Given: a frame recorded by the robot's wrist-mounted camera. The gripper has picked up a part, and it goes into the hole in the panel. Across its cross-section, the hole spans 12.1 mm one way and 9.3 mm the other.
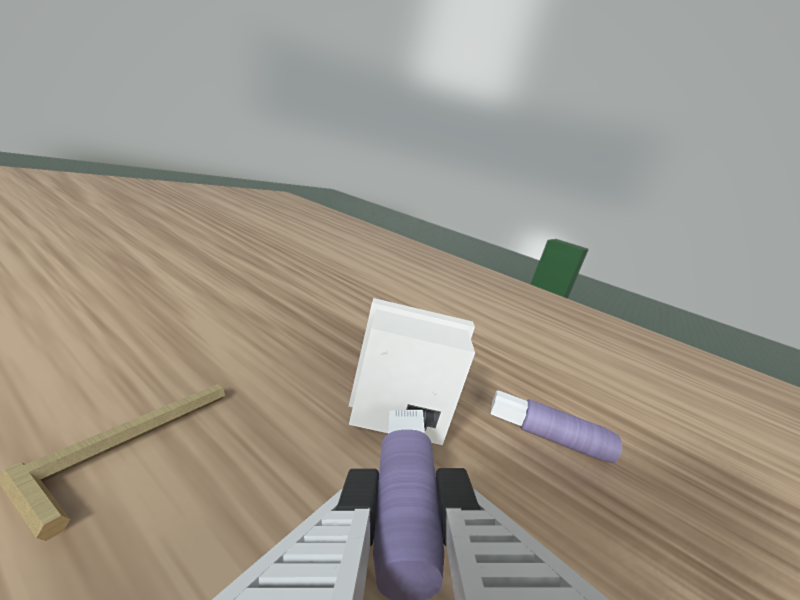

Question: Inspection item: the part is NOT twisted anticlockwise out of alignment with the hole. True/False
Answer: False

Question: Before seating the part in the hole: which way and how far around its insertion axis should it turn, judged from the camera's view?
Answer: clockwise 14.3°

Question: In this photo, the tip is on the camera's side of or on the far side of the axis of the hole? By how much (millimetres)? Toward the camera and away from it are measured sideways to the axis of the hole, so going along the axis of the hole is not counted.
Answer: 5.8 mm to the camera's side

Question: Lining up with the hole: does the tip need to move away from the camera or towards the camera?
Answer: Away

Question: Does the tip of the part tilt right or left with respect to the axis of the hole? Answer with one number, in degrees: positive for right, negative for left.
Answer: -1.9

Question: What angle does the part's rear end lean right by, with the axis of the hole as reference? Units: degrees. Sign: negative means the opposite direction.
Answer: 1.9

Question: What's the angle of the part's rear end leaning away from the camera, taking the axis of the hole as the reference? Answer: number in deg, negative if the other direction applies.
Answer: -3.1

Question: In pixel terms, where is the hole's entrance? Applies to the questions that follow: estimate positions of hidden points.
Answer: (421, 416)

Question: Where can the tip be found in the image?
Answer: (406, 417)

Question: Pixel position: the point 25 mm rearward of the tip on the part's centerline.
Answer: (407, 469)

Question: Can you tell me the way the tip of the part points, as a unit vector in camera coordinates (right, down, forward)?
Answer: [0.00, -0.30, 0.96]

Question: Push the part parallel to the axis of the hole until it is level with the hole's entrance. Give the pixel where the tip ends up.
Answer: (406, 403)

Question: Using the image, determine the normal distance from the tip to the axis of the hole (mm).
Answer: 8.2
